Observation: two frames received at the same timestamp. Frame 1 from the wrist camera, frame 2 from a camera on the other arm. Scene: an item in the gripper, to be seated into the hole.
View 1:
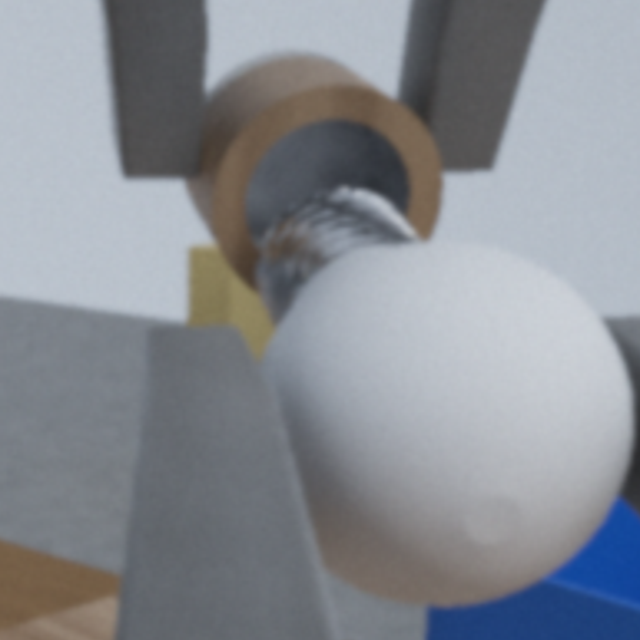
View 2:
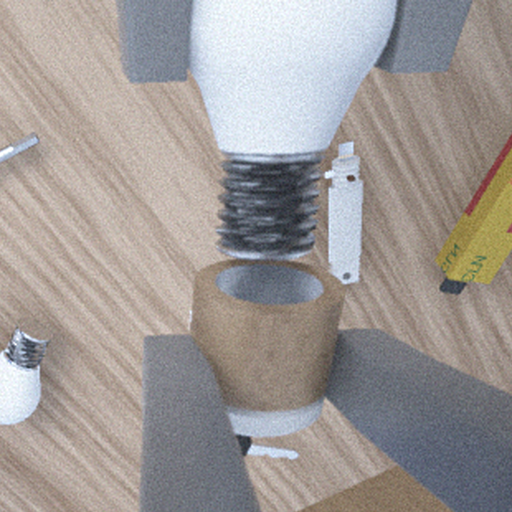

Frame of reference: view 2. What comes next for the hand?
Swing the item's tail end 3° right and 5° toward the camera, pivoting on its leading end. Shift the item 1.6 mm right and 5.1 mm toward the camera. Then slide it straight in.

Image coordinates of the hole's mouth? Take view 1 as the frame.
(327, 201)

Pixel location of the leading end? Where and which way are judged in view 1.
(332, 260)

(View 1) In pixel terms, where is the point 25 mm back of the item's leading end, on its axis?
(397, 365)

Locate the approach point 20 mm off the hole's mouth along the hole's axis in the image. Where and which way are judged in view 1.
(376, 253)

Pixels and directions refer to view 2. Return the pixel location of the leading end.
(263, 249)

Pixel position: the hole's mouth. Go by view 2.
(268, 283)

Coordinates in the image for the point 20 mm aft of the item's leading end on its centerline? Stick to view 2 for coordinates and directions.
(274, 127)

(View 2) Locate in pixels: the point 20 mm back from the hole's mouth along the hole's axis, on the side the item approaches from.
(285, 164)

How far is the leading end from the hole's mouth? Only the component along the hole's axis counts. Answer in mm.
4.2 mm

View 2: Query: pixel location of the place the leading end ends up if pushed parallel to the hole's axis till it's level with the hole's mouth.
(260, 271)

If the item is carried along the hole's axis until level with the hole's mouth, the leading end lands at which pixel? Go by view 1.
(323, 249)

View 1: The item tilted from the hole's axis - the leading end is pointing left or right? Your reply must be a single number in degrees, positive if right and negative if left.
-1

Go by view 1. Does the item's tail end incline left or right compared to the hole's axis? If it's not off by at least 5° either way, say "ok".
ok
